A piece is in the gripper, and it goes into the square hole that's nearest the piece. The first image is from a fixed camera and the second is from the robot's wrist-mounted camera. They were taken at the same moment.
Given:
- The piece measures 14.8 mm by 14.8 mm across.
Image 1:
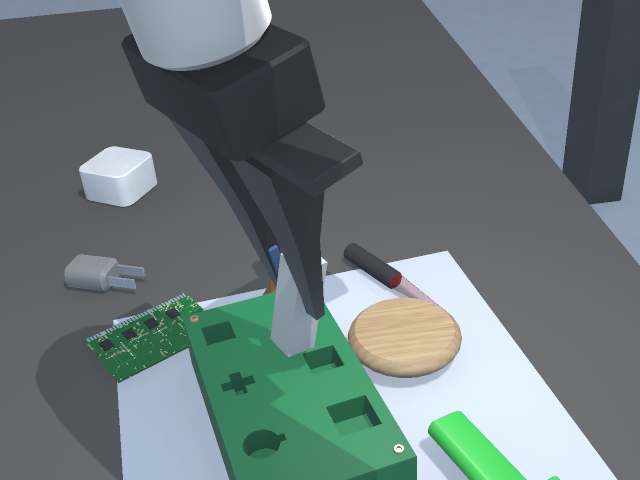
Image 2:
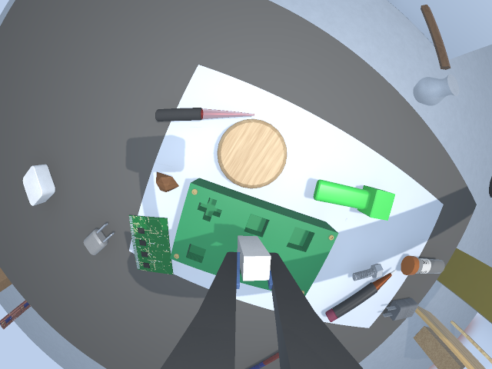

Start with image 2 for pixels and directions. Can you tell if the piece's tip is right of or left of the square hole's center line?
Left

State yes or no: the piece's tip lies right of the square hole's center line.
No

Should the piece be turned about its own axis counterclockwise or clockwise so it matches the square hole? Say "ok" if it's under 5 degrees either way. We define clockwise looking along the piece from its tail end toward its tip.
Clockwise

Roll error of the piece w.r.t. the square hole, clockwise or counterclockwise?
Counterclockwise

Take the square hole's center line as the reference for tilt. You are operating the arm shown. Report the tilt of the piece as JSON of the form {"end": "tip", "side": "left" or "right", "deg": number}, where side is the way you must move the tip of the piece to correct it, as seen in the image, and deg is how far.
{"end": "tip", "side": "right", "deg": 6.6}

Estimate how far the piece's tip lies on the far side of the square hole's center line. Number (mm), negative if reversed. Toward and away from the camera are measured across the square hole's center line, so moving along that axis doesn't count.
11

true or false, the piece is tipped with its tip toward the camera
false

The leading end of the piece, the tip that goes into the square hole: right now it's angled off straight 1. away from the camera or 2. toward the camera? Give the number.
1
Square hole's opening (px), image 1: [322, 358]
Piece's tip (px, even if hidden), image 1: [292, 343]
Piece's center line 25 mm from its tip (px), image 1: [298, 300]
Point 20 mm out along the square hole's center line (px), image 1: [320, 326]
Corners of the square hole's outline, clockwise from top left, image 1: [302, 353], [332, 344], [344, 364], [312, 374]
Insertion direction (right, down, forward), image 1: [0.07, 0.84, 0.54]
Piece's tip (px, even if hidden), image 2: [247, 245]
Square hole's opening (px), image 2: [256, 226]
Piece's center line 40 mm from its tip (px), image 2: [254, 263]
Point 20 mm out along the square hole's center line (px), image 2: [258, 235]
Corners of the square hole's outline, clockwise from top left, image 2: [250, 214], [269, 220], [262, 237], [244, 231]
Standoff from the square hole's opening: 11 mm
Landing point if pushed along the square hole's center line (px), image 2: [247, 239]
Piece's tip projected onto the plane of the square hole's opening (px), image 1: [294, 362]
